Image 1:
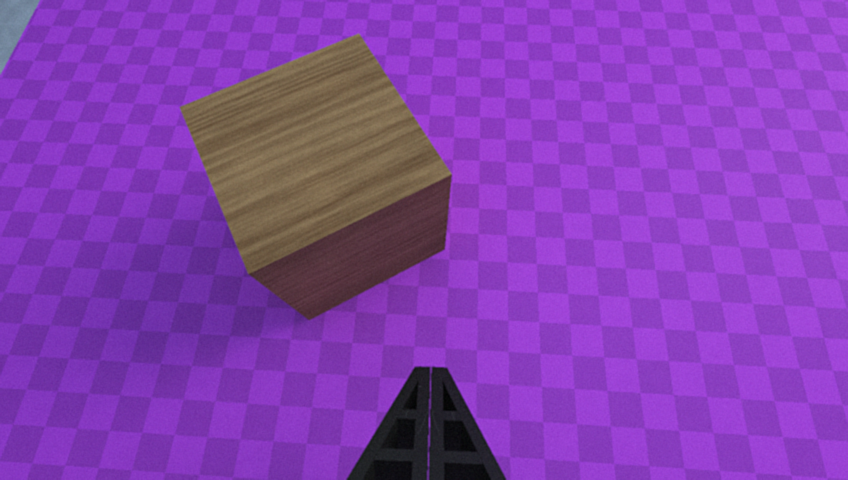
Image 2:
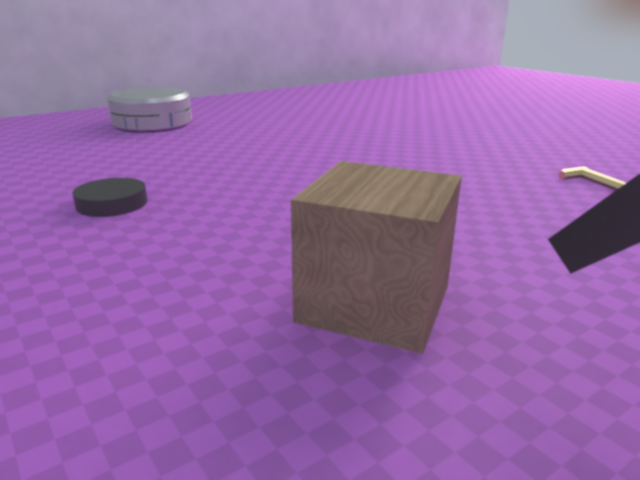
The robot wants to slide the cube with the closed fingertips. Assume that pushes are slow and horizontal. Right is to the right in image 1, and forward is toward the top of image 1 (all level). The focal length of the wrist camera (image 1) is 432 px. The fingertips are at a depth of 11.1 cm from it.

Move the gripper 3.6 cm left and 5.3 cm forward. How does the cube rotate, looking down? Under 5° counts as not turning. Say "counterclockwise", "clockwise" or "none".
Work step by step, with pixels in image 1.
The push goes from [430, 392] to [309, 205].
In image 1, it goes mostly up.
The center of mass is at [332, 188]. Projected to the push's height, it's at [323, 169].
The push's line passes left of the center of mass.
Pushing up, left of the center of mass, turns it clockwise.
Answer: clockwise

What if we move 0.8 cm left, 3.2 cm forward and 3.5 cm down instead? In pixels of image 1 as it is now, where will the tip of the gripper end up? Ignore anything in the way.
[408, 302]
